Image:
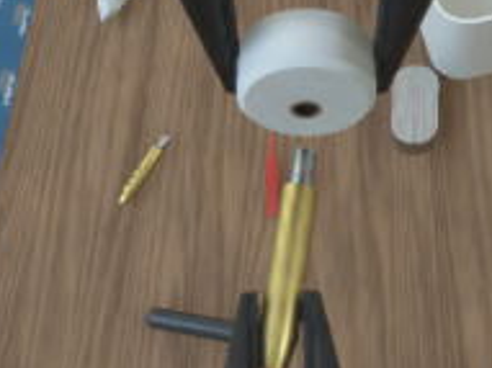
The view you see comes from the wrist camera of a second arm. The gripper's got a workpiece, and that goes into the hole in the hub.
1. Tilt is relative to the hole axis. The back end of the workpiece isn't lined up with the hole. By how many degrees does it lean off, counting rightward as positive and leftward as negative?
-7.6°
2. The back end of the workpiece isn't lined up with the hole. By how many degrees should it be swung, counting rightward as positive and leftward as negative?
+7.6°
